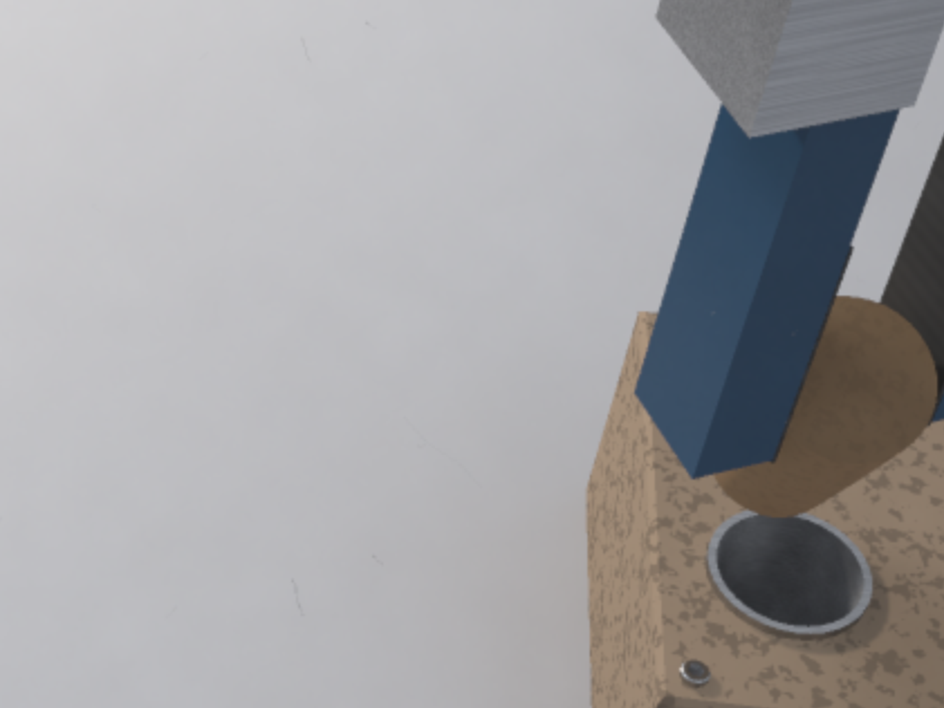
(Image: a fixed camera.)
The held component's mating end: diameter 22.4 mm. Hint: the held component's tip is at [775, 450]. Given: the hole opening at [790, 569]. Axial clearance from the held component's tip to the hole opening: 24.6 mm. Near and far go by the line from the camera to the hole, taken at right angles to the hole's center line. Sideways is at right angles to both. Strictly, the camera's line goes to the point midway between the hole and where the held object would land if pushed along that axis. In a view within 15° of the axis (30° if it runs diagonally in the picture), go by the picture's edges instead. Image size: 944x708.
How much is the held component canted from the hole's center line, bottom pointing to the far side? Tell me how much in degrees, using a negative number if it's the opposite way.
+27

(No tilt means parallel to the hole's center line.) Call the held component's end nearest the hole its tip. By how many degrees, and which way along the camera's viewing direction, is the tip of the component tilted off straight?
27° away from the camera

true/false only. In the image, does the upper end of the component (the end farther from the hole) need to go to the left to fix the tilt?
true

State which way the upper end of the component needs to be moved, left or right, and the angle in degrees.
Left, 9 degrees

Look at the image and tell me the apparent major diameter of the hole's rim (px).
152 px

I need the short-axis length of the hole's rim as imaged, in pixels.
106 px

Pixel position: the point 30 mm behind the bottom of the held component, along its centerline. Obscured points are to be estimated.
[831, 397]

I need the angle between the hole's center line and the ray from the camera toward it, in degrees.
44°

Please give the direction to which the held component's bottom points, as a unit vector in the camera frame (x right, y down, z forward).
[-0.04, 0.27, 0.96]

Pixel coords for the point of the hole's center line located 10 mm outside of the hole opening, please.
[806, 526]

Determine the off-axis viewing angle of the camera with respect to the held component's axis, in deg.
21°

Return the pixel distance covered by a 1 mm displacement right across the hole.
6.6

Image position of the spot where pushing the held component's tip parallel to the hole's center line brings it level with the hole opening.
[736, 557]
